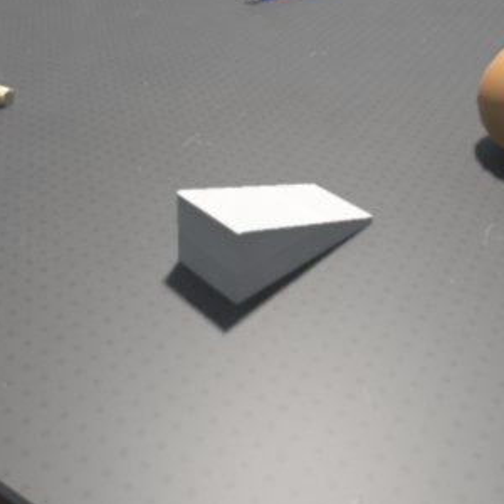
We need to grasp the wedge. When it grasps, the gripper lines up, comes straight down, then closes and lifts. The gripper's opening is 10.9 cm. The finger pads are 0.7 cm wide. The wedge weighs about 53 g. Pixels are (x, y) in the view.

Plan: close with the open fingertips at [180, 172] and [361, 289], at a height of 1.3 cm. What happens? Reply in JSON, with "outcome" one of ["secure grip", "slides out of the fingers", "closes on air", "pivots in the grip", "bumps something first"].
{"outcome": "secure grip"}
